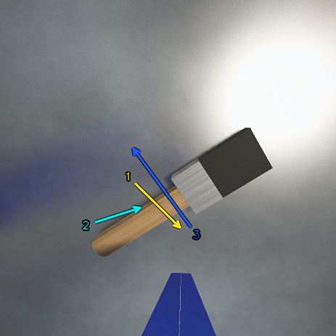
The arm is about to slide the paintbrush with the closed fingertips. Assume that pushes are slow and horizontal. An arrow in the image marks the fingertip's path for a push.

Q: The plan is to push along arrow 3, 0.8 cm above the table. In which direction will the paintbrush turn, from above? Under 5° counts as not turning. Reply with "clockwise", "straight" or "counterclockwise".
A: clockwise
